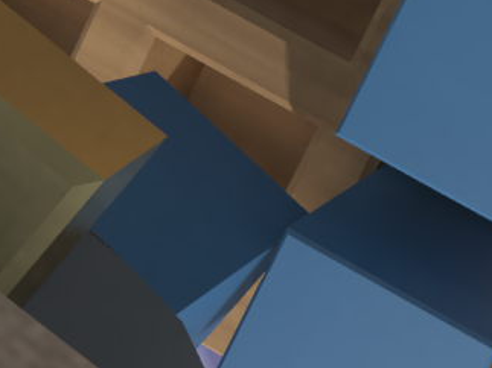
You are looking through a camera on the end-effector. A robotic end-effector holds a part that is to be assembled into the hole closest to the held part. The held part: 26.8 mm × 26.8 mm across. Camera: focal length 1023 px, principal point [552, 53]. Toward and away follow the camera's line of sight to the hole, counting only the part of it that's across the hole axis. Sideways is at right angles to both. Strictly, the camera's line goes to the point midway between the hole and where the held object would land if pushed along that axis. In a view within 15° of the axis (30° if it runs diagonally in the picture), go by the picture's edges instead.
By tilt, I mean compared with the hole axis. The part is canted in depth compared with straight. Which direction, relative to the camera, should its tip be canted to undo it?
Away from the camera

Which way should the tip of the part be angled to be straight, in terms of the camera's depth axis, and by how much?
Away from the camera, 2.0°

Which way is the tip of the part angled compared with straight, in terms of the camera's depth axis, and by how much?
Toward the camera, 2.0°

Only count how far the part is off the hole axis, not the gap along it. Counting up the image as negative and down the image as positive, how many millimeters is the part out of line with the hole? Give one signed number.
+6 mm

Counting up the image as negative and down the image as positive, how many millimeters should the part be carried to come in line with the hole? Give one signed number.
-6 mm

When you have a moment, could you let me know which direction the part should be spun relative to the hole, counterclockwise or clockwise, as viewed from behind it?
Counterclockwise

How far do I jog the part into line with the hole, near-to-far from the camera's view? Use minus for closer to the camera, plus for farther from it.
+6 mm

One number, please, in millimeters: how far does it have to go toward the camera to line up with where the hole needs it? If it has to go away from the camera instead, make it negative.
-6 mm
